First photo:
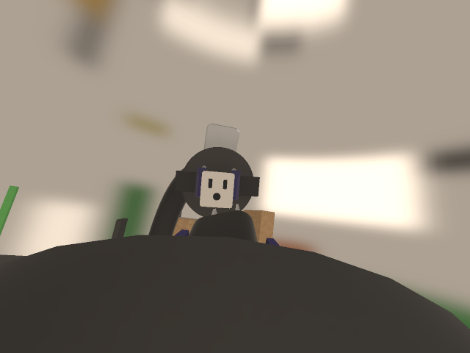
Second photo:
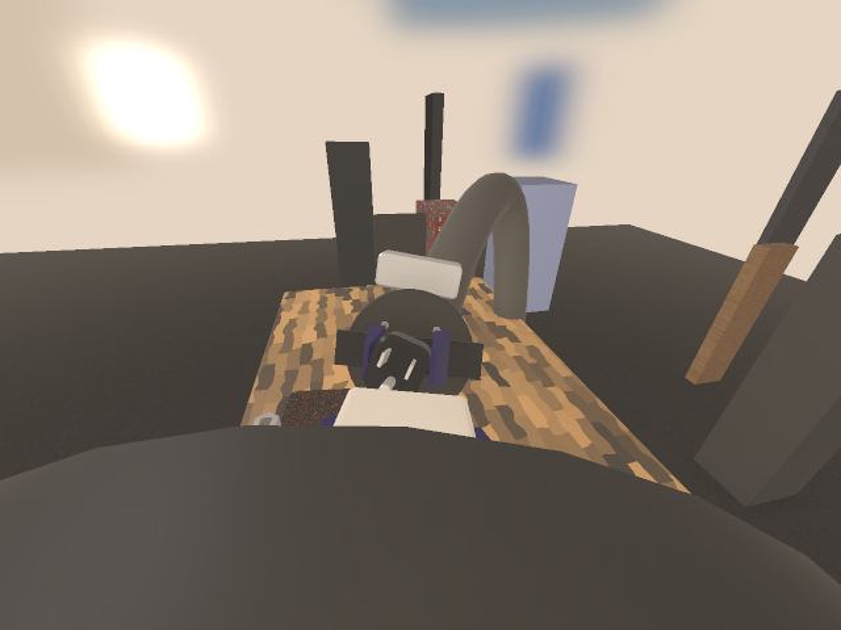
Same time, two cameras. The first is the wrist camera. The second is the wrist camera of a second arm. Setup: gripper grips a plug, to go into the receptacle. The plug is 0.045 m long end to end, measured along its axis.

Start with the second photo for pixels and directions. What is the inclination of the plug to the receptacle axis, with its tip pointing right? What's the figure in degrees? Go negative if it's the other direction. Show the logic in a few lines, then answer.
Tip at (389,377)
30 mm back along its center line: (399,365)
If it were straight, that would be at (395,350)
The difference has a component of 5.8 px right
At about 1.98 px/mm, that's 5.8 / 1.98 = 2.9 mm
Its rear end leans asin(2.9 / 30) = 6° that way, so its tip points left
So: -6

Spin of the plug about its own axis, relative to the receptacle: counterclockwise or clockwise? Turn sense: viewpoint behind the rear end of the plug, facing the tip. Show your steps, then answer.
Across its tip, its midline runs from (374,370) to (405,384)
Matched to the receptacle, that would run from (373,375) to (406,379)
So it's rolled about 18° counterclockwise
So: counterclockwise

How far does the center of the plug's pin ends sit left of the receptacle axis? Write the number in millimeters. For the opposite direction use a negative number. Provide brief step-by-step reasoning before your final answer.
Tip at (389,377), receptacle at (403,447)
Gap along the axis ≈ 56.4 mm
Pushed straight in, it lands at (367,478)
Its miss has a component of 30.4 px left
Scale that way ≈ 4.04 px/mm
Offset = 30.4 / 4.04 = 7.5 mm
So: 7.5

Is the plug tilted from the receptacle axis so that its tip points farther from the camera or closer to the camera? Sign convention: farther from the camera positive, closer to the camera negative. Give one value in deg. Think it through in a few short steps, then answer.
Tip at (389,377)
30 mm back along its center line: (399,365)
If it were straight, that would be at (395,350)
The difference has a component of 13.6 px farther from the camera
At about 1.83 px/mm, that's 13.6 / 1.83 = 7.4 mm
Its rear end leans asin(7.4 / 30) = 14° that way, so its tip points closer to the camera
So: -14

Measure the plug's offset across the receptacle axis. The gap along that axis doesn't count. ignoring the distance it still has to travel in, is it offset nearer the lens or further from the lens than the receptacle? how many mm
further from the lens, 10.6 mm

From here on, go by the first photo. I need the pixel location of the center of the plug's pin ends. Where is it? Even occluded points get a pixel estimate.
(229,219)

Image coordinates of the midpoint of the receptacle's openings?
(217,189)

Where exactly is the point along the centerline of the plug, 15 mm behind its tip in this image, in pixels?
(227,235)

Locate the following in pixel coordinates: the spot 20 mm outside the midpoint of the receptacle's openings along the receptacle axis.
(216,192)

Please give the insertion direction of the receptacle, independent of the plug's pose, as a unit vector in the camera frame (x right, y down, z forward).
[-0.08, -0.03, 1.00]

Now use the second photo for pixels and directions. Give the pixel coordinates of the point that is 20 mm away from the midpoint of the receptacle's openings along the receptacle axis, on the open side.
(407,404)

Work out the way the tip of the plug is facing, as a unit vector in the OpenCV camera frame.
[-0.06, 0.01, -1.00]

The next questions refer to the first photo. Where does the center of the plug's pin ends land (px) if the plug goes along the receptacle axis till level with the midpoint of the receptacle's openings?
(225,202)
